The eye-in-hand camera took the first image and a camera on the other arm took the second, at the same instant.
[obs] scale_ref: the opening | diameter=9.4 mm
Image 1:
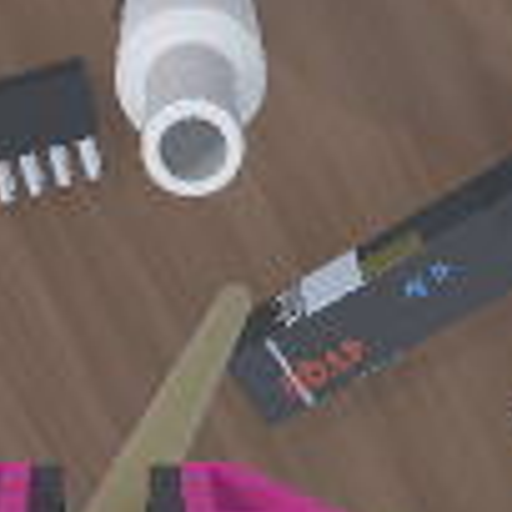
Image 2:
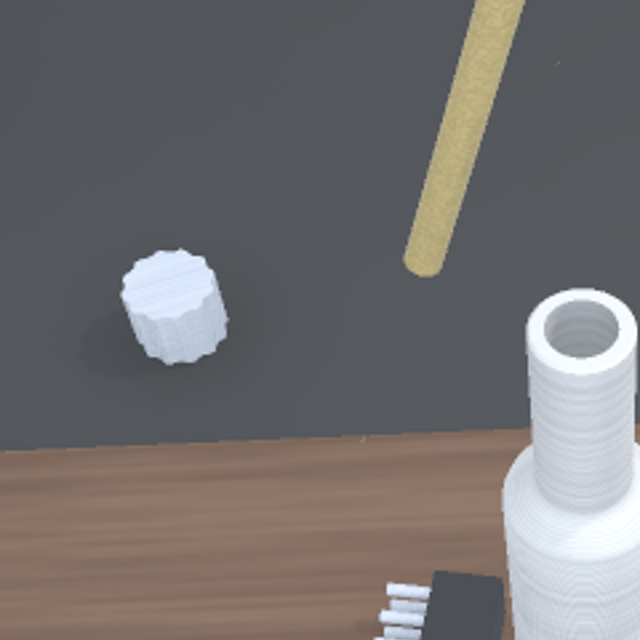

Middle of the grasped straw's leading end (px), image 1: (235, 301)
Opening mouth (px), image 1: (192, 149)
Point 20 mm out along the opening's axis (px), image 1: (194, 199)
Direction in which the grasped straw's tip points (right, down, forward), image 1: [0.15, -0.08, 0.99]
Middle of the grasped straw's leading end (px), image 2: (423, 261)
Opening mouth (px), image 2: (581, 328)
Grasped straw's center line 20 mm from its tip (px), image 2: (458, 141)
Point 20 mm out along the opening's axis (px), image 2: (579, 213)
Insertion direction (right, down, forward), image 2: [0.01, 0.53, 0.85]
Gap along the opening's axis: 10.0 mm
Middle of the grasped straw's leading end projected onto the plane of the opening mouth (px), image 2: (430, 316)
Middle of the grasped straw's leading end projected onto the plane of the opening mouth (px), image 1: (232, 272)
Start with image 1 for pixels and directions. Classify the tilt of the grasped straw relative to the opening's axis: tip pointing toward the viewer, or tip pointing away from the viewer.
Away
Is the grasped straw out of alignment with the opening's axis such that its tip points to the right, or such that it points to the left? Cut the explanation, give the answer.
Right
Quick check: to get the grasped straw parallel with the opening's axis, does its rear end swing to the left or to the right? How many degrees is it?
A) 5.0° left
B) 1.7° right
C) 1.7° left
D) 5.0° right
D
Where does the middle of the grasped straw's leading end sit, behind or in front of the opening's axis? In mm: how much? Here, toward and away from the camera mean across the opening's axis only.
18.4 mm behind
